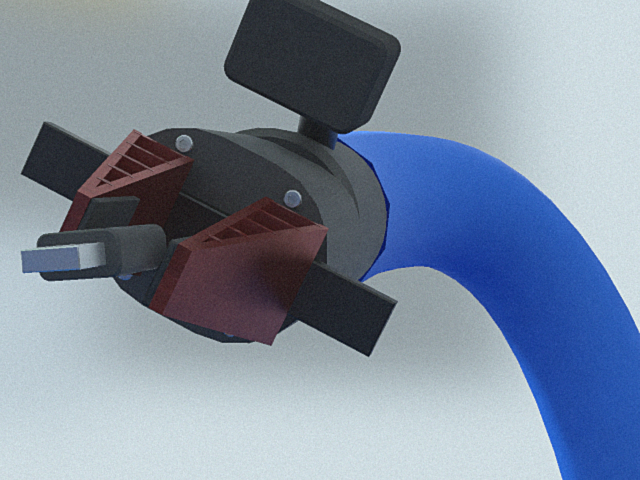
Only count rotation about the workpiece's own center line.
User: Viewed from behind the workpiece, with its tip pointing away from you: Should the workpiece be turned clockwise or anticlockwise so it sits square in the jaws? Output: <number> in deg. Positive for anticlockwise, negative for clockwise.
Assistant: 31
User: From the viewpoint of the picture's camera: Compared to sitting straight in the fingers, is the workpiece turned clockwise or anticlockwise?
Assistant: Anticlockwise
